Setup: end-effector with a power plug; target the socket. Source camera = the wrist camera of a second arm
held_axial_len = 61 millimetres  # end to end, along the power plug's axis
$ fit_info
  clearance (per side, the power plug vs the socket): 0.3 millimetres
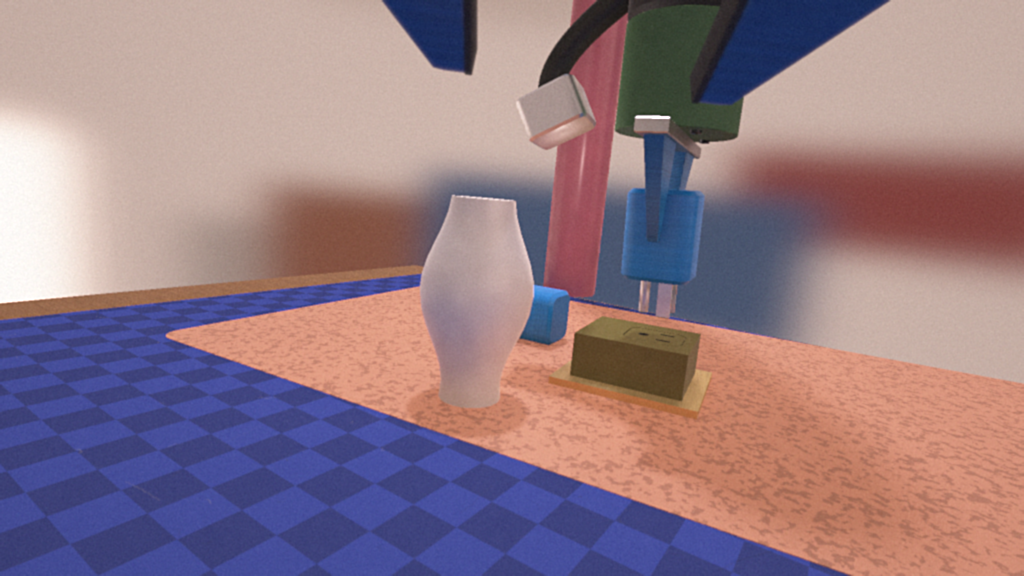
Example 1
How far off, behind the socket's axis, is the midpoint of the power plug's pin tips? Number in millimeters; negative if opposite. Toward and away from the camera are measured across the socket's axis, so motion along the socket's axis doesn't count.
-2.9
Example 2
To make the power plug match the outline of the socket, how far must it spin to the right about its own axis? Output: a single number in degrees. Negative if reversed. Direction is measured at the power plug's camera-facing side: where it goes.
+1
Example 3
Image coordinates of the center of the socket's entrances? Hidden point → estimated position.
(655, 336)
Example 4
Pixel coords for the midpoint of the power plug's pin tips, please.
(654, 313)
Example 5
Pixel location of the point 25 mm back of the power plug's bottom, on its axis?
(659, 264)
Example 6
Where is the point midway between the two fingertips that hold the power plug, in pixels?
(660, 240)
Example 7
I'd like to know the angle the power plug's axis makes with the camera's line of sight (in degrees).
77
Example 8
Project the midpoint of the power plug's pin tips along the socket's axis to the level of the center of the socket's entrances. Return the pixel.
(651, 337)
